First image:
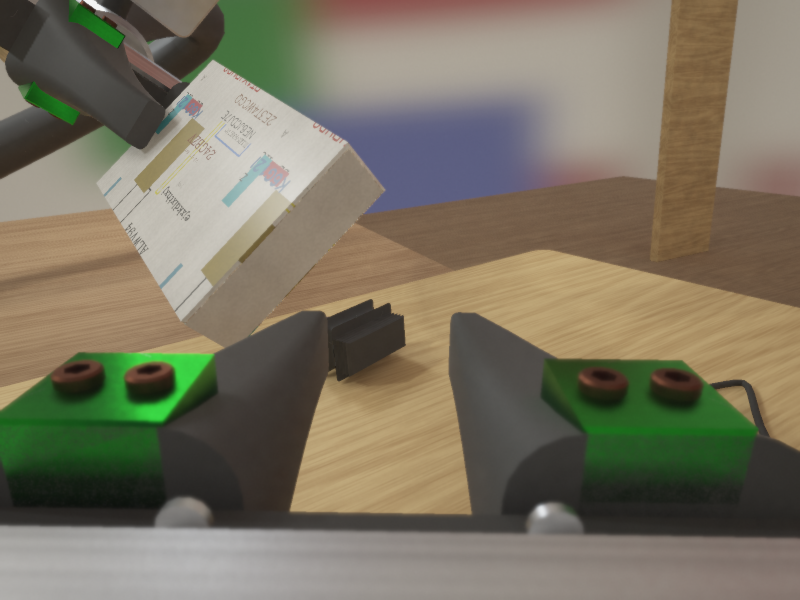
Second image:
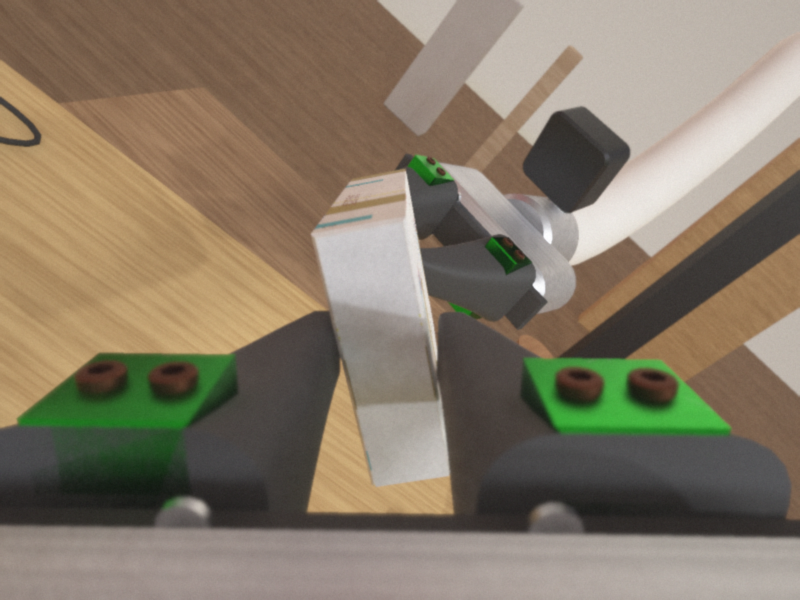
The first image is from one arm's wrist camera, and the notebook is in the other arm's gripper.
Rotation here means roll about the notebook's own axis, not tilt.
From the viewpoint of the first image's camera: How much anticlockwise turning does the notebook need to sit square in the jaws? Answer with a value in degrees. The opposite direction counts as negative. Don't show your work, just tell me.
11
